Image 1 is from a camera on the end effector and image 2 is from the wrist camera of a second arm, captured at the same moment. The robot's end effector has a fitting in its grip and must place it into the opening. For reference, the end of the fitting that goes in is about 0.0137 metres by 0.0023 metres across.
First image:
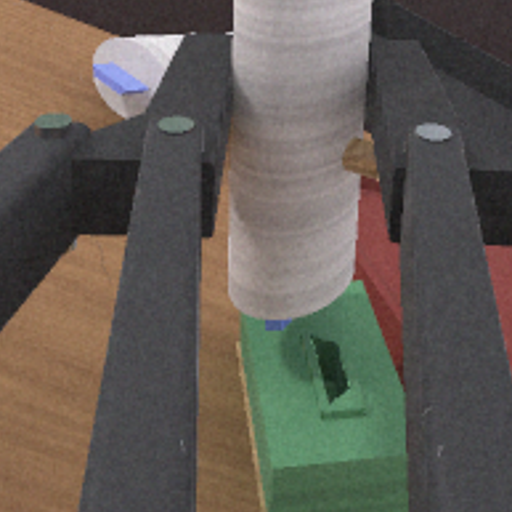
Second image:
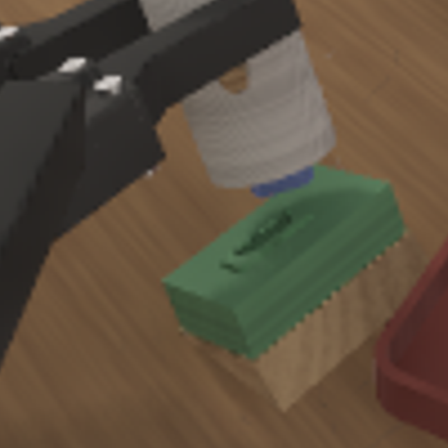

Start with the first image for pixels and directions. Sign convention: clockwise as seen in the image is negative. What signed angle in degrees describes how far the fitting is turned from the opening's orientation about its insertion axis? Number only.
-39

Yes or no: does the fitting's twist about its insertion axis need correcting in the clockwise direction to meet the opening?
No

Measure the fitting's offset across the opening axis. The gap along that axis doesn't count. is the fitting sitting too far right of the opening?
no

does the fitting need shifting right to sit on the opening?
yes

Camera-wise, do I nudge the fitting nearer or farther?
nearer

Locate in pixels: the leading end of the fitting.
(290, 313)

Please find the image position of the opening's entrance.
(331, 366)

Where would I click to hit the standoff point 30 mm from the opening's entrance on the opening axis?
(340, 206)

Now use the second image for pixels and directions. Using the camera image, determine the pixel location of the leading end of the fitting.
(284, 189)

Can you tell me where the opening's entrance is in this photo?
(265, 234)

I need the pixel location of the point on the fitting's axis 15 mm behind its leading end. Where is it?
(262, 128)

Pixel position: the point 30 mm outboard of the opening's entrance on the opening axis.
(216, 108)

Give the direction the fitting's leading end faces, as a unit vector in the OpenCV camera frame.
[0.28, 0.87, 0.40]

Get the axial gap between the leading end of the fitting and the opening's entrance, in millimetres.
3

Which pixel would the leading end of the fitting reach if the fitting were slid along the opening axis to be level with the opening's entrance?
(288, 199)

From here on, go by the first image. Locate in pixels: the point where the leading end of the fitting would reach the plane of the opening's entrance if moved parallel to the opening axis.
(290, 325)

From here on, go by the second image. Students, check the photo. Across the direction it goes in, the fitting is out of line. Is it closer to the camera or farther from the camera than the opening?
Farther

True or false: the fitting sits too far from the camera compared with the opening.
True
